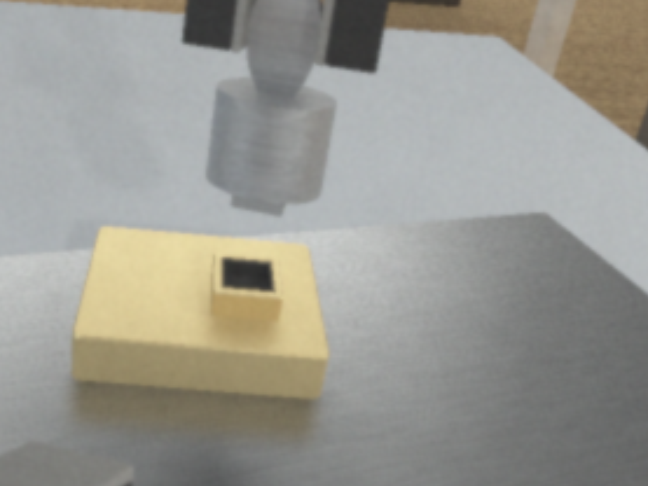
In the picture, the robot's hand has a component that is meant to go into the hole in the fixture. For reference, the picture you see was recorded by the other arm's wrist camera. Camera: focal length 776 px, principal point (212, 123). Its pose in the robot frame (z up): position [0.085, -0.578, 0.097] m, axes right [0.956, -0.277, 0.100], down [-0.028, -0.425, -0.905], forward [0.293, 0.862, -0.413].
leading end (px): (260, 202)
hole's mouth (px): (247, 274)
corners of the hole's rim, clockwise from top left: (223, 258), (269, 262), (272, 290), (223, 286)
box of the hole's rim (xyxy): [223, 258, 272, 290]
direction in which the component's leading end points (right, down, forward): [-0.12, 0.94, 0.32]
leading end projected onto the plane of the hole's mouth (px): (247, 288)

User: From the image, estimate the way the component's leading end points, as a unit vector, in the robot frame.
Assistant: [-0.04, -0.09, -0.99]

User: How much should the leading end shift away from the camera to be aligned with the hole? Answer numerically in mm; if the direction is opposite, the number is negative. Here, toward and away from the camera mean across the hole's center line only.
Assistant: 7

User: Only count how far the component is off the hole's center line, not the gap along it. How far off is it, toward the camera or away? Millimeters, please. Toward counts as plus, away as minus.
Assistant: +7 mm

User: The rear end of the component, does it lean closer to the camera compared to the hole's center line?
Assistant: no

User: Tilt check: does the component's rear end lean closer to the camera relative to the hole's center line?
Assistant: no

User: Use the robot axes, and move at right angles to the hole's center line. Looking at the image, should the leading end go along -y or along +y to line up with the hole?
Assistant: +y

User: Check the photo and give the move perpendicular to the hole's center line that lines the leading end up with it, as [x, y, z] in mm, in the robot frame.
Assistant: [2.2, 6.8, 0.0]

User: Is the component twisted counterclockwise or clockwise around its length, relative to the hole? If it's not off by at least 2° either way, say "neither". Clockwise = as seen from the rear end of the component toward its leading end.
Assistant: clockwise

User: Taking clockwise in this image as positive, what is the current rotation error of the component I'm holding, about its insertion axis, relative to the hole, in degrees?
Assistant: +13°
